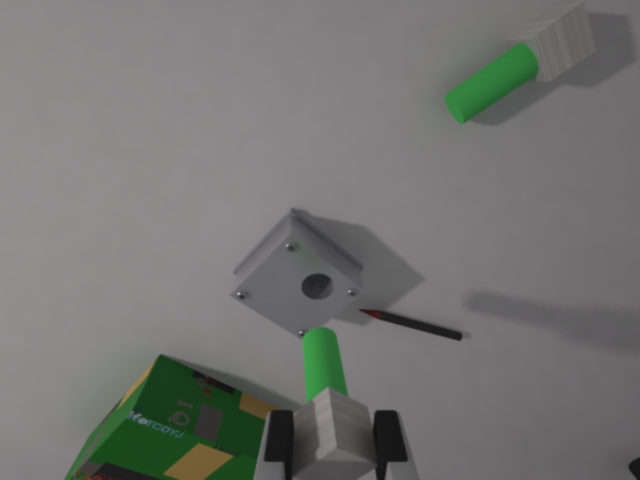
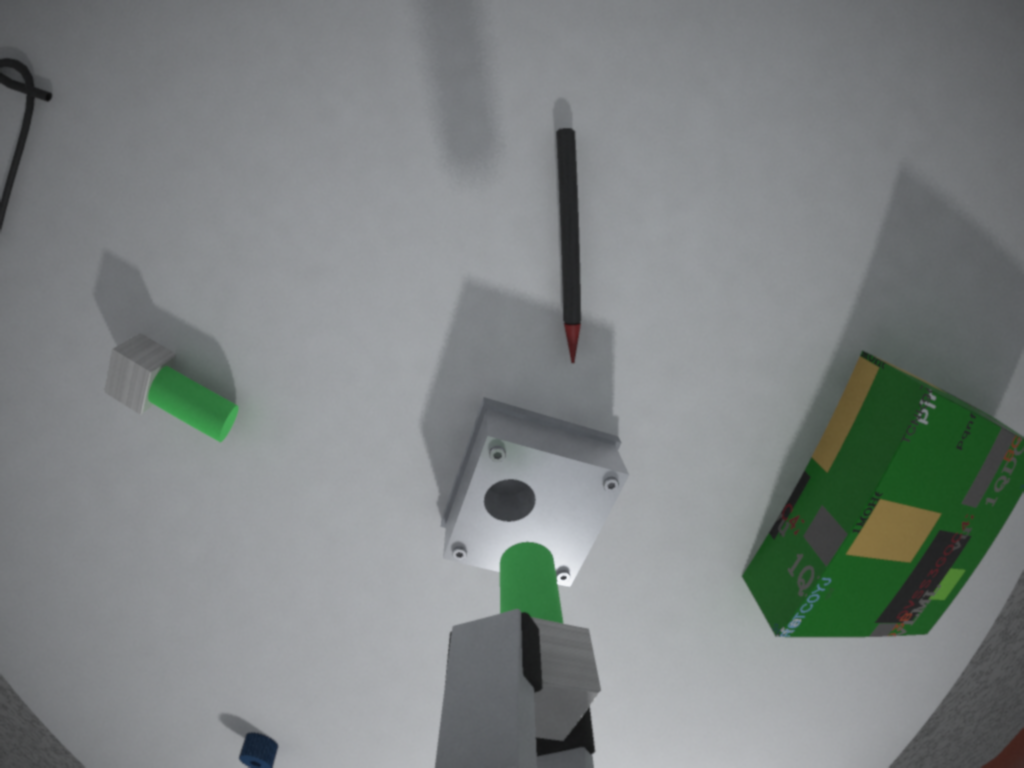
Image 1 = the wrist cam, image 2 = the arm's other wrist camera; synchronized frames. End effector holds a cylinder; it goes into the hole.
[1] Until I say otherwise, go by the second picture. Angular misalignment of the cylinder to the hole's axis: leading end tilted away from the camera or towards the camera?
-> Away

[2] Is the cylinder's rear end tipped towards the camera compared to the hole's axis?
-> Yes

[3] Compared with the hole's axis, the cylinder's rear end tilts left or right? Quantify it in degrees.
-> 1° left

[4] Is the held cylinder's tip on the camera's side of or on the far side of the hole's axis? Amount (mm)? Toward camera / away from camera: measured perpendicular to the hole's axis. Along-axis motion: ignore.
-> 1 mm to the camera's side

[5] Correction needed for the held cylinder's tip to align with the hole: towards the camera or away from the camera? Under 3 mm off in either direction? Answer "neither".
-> neither

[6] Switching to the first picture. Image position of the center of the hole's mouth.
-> (317, 286)

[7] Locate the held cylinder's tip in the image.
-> (319, 339)

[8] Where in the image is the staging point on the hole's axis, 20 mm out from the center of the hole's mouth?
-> (319, 310)

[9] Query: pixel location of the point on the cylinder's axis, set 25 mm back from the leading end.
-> (325, 384)

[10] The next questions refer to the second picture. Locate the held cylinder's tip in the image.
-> (526, 563)

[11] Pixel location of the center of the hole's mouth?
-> (509, 501)

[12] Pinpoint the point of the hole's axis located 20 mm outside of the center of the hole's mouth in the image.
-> (512, 533)

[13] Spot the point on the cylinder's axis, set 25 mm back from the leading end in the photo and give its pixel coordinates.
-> (531, 617)

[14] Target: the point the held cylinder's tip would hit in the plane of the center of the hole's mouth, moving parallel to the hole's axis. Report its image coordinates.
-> (519, 497)

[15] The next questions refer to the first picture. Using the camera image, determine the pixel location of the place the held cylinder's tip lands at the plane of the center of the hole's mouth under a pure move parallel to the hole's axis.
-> (317, 292)

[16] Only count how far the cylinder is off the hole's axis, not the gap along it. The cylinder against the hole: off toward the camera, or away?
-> away

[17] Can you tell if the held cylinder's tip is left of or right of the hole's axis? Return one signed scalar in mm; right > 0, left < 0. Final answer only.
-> 0
